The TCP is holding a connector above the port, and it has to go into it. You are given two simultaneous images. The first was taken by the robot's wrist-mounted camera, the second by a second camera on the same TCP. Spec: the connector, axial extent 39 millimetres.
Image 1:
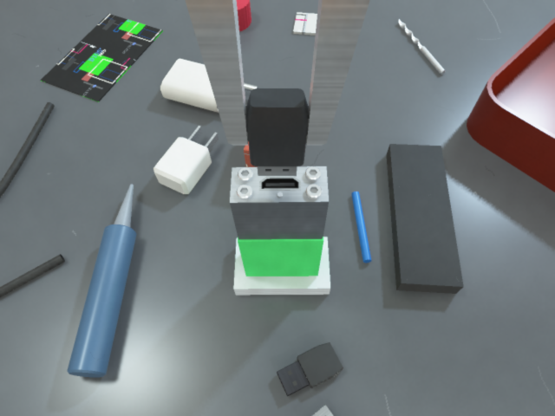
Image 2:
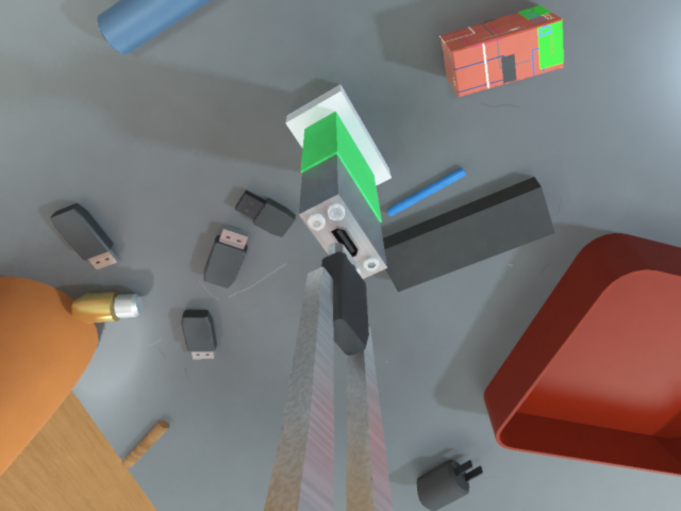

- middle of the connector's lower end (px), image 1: (277, 171)
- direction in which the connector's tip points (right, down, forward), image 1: [0.00, 0.47, 0.88]

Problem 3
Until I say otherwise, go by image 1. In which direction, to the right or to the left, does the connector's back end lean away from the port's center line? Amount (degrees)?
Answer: right, 1.4°
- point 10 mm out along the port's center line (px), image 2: (346, 258)
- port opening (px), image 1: (280, 183)
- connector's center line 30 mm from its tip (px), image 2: (344, 316)
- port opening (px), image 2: (346, 242)
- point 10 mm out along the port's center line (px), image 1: (279, 168)
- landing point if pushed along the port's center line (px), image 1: (277, 184)
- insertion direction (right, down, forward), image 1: [0.02, 0.50, 0.87]
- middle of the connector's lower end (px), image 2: (344, 255)

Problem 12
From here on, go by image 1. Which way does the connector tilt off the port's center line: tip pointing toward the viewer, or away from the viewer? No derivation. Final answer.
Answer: away

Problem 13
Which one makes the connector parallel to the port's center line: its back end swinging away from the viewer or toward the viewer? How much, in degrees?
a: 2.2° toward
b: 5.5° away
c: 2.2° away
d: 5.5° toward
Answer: c
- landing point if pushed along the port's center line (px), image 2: (343, 241)
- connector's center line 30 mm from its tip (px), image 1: (277, 117)
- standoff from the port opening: 8.9 mm

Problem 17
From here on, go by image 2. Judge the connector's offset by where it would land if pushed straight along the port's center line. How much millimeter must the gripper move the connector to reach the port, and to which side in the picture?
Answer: 0.9 mm to the right

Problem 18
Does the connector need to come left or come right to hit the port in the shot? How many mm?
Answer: Right, 0.9 mm
